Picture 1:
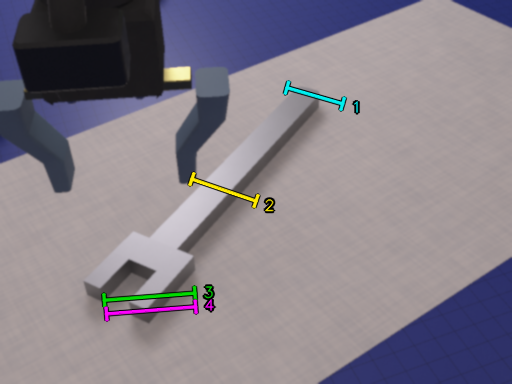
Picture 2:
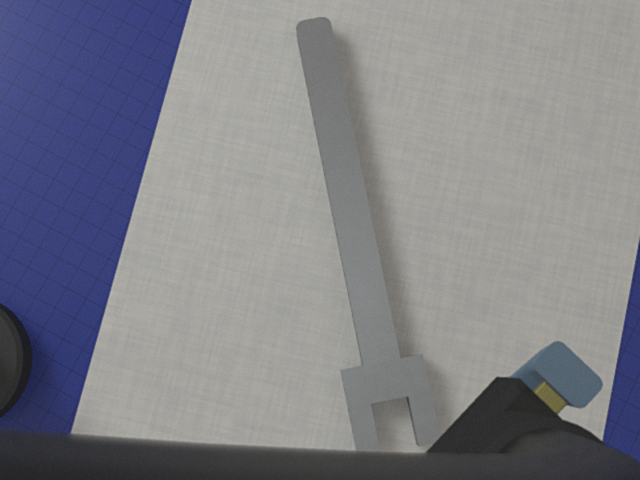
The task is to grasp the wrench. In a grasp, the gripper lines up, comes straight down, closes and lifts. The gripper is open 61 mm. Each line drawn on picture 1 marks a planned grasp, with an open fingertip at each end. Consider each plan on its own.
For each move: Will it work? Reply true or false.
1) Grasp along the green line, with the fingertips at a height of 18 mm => false
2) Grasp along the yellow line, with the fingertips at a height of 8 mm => true
